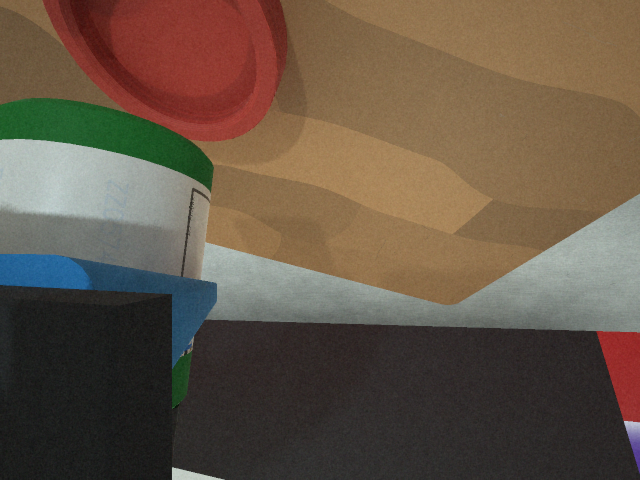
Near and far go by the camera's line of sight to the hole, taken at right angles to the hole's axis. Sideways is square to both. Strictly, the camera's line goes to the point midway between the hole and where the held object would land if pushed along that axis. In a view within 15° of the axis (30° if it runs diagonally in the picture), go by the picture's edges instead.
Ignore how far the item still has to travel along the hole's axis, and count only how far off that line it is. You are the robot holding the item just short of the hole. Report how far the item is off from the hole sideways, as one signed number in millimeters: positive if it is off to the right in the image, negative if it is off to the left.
+5.1 mm

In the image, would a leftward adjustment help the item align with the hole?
Yes

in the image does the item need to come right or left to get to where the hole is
left

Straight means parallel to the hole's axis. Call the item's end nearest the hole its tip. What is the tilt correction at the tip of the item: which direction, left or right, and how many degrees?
Right, 22°

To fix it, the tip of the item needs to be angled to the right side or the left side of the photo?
It needs to be angled to the right side.

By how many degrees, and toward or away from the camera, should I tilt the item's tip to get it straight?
14 degrees, away from the camera.

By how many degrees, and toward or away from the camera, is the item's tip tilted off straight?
14 degrees, toward the camera.

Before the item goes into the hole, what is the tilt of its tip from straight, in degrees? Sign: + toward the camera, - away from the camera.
+14°

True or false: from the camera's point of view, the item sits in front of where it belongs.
False
